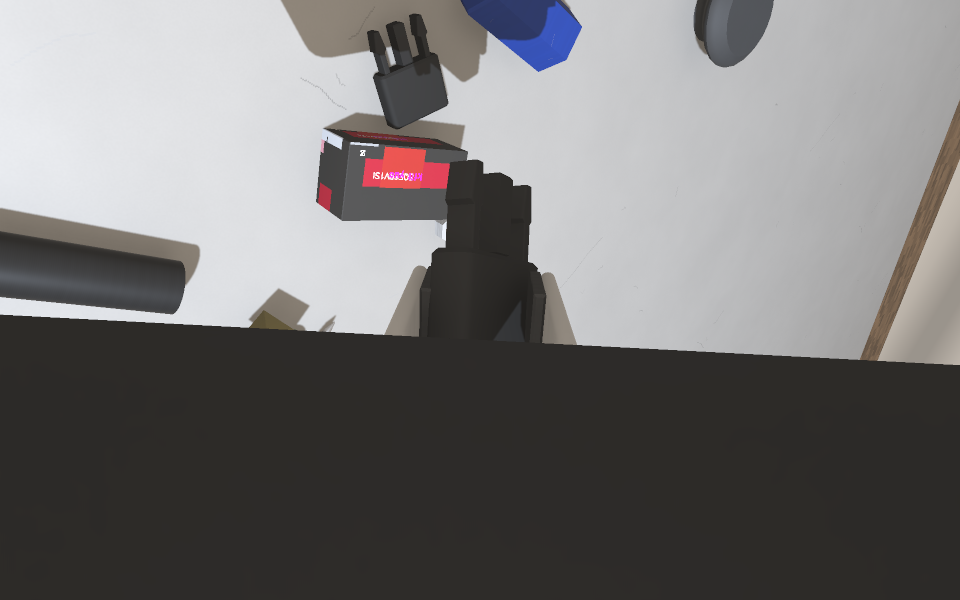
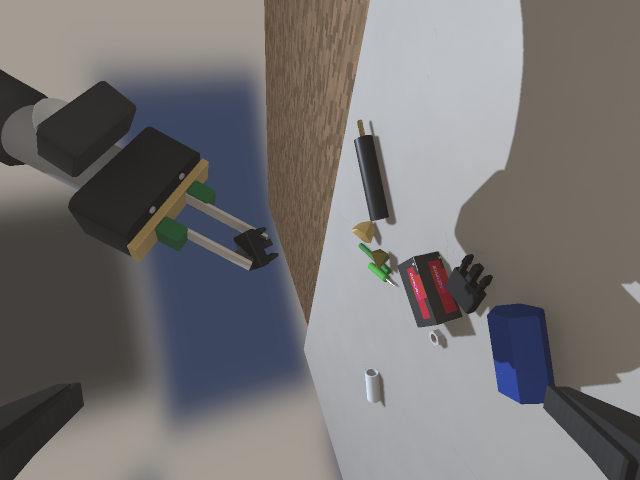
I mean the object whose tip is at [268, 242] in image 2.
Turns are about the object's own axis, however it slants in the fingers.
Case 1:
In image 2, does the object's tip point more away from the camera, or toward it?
toward

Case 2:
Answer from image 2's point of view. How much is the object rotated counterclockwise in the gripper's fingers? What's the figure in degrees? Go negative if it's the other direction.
-30.4

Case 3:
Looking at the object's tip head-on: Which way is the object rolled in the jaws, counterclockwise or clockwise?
clockwise

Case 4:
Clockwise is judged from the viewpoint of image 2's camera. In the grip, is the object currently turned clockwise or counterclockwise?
clockwise

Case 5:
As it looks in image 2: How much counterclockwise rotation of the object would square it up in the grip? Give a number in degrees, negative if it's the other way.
30.4
